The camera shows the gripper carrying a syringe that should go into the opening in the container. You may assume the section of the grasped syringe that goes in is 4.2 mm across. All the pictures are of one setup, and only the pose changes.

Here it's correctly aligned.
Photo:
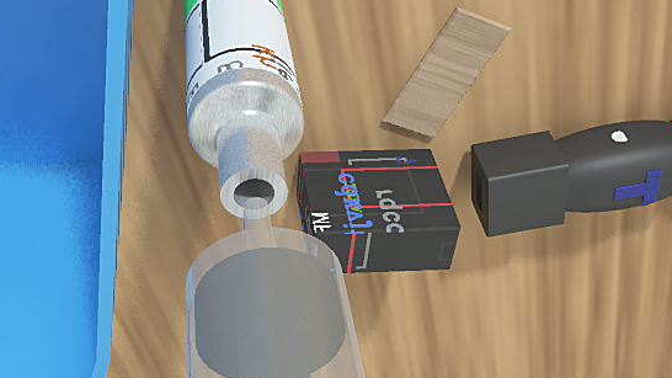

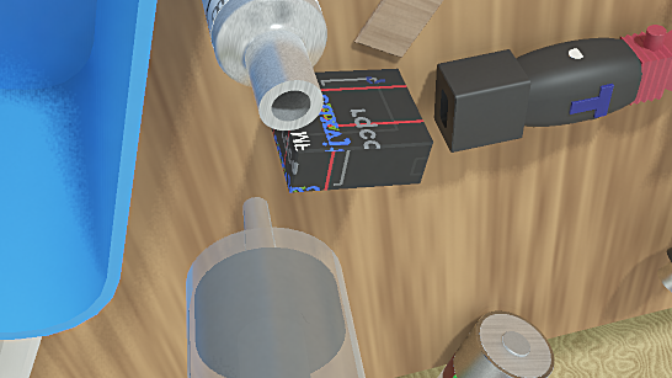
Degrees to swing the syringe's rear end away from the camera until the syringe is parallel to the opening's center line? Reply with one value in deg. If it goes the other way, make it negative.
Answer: 6
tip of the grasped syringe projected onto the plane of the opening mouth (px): (241, 145)
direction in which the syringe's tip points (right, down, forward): [-0.07, -0.63, 0.78]

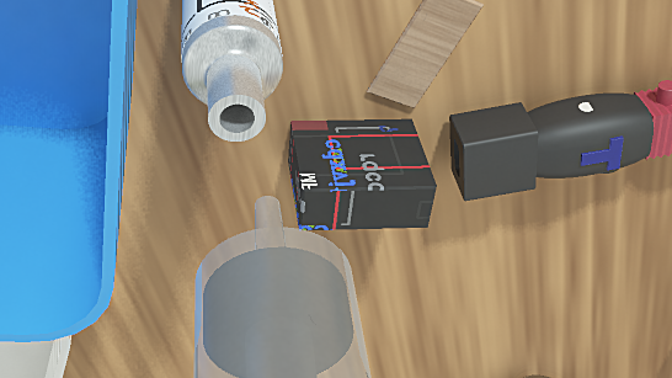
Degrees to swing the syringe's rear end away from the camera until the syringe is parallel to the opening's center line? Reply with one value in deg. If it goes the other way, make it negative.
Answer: -1
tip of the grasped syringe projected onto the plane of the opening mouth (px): (255, 102)
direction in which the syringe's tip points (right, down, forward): [-0.04, -0.63, 0.77]

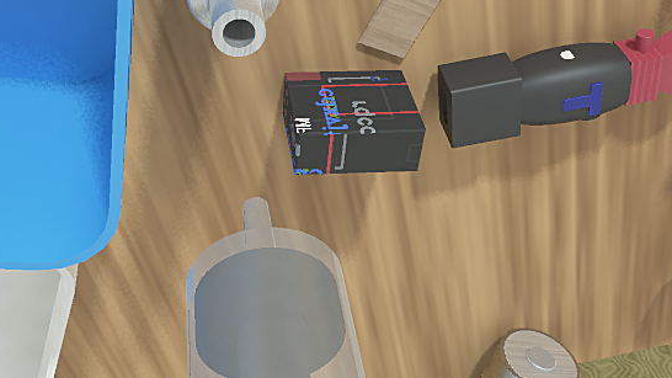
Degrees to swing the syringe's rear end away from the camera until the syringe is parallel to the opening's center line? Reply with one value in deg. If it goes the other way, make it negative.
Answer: -1
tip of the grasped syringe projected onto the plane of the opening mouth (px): (235, 48)
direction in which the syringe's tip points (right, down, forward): [-0.07, -0.63, 0.78]

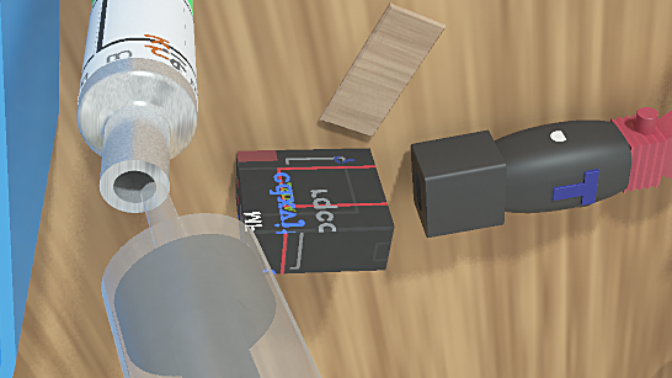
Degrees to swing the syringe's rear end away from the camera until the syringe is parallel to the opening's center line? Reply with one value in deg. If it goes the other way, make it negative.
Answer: -3
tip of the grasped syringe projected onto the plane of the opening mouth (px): (153, 176)
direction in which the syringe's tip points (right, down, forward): [-0.33, -0.64, 0.69]

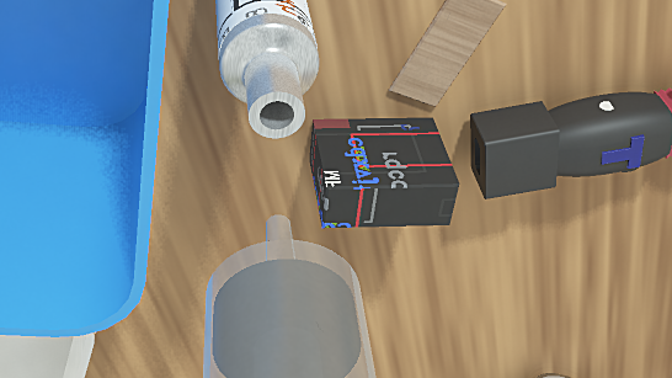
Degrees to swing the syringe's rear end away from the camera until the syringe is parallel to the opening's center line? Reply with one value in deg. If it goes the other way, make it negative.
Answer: 3
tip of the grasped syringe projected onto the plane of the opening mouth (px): (264, 115)
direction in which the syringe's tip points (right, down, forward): [-0.02, -0.58, 0.81]

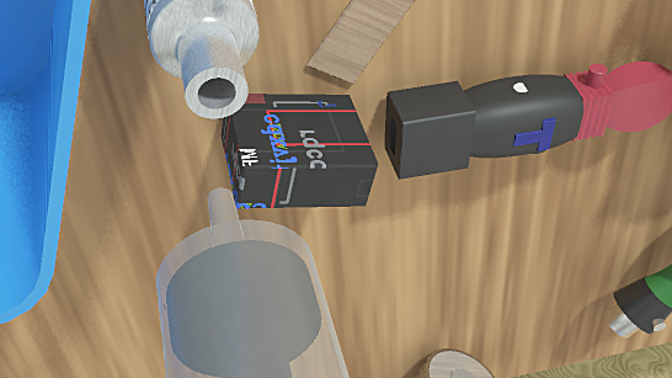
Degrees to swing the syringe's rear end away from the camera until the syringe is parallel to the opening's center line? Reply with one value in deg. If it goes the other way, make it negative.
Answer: 0
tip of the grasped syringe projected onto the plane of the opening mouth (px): (204, 115)
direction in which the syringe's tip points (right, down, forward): [-0.16, -0.64, 0.75]

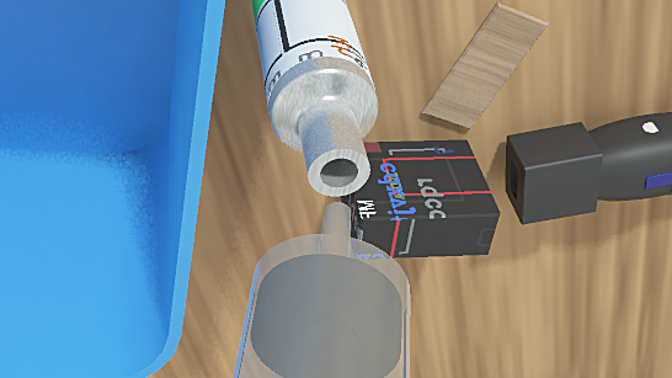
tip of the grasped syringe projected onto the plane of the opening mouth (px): (325, 157)
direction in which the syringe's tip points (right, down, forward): [0.15, -0.63, 0.76]
